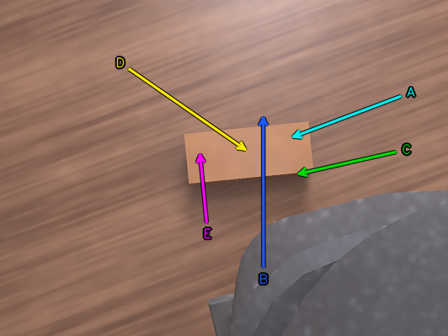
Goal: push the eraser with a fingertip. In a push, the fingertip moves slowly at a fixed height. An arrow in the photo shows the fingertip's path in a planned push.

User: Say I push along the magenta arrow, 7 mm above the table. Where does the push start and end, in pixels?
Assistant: From [206, 222] to [200, 155]

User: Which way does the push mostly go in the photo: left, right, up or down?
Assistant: up

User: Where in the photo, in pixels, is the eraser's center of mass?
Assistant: [248, 154]

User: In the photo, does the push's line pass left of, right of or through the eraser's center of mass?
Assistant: Left of it

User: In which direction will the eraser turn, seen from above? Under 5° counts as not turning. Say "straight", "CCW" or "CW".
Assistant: CW
